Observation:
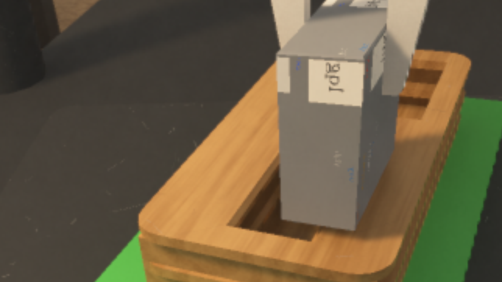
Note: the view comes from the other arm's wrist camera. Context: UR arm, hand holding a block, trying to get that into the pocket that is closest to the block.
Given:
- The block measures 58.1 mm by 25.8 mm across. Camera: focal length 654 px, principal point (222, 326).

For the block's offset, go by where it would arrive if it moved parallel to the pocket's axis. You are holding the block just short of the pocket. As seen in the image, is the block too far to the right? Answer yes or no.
Yes

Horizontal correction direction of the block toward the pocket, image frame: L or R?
L

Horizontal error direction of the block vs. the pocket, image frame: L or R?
R

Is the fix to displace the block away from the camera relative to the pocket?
Yes

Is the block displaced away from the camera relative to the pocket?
No
